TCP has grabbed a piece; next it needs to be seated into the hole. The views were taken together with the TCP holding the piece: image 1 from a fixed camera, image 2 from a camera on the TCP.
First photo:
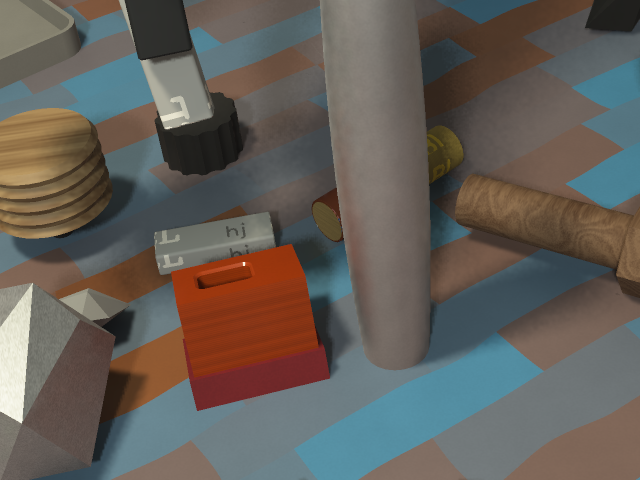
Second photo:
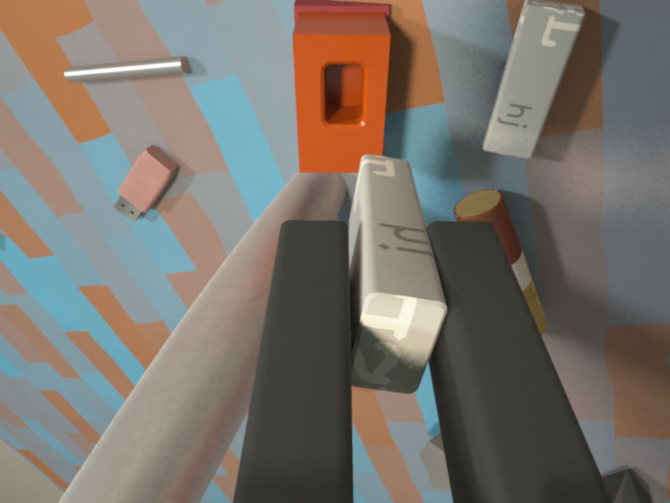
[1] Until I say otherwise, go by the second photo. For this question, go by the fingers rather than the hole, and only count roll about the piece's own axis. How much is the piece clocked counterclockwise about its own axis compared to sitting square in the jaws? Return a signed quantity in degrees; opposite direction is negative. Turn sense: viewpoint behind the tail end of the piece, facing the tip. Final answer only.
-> -9
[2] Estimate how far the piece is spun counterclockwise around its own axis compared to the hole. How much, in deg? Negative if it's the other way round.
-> -9
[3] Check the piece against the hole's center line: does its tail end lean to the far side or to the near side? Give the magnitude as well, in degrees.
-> near side, 6 deg
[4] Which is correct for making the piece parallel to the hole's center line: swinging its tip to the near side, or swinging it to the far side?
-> near side
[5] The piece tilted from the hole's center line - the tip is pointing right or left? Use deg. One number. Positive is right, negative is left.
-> +1
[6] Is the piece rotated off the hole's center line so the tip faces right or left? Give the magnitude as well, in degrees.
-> right, 1 deg
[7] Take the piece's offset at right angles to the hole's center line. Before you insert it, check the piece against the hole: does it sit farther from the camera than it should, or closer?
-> Farther
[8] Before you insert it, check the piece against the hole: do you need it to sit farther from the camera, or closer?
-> Closer
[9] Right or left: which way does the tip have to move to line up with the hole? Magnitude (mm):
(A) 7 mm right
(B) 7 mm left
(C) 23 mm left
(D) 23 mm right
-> B
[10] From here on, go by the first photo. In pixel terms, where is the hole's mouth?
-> (223, 275)
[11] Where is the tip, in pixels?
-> (189, 119)
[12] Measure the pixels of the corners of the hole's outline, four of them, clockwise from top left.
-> (195, 274), (248, 261), (252, 276), (198, 288)
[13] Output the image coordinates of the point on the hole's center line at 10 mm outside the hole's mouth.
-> (217, 247)
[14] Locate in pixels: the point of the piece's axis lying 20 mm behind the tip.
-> (169, 59)
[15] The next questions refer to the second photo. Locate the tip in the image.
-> (378, 193)
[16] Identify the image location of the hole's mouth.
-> (344, 96)
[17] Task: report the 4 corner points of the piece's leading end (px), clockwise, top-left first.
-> (364, 154), (408, 162), (391, 228), (350, 222)
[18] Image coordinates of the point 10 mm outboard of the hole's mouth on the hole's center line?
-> (344, 110)
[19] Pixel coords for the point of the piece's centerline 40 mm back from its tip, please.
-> (391, 324)
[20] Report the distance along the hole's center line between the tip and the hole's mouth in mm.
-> 52 mm
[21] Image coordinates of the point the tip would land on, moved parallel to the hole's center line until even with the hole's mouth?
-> (367, 98)
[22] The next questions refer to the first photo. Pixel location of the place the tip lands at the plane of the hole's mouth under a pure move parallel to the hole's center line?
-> (222, 266)
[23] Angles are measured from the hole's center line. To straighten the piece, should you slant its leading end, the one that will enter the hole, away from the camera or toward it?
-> toward
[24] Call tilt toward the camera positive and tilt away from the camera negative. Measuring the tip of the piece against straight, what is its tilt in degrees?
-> -2°
